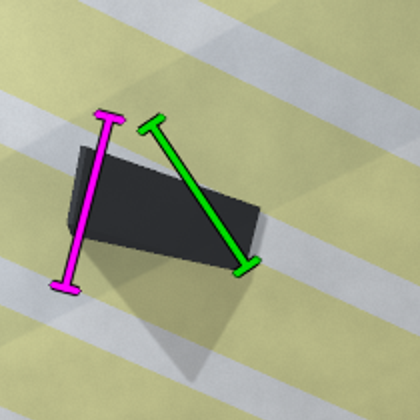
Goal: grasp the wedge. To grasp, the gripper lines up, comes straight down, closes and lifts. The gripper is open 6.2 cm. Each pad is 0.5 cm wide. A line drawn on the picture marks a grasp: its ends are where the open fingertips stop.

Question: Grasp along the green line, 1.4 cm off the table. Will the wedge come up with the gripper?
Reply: No.
